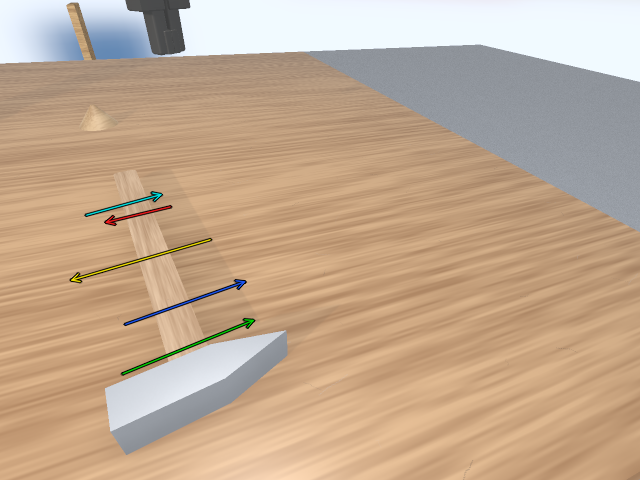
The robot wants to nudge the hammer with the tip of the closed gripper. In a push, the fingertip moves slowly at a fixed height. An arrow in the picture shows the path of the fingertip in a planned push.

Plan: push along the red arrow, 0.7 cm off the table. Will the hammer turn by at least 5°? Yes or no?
Yes
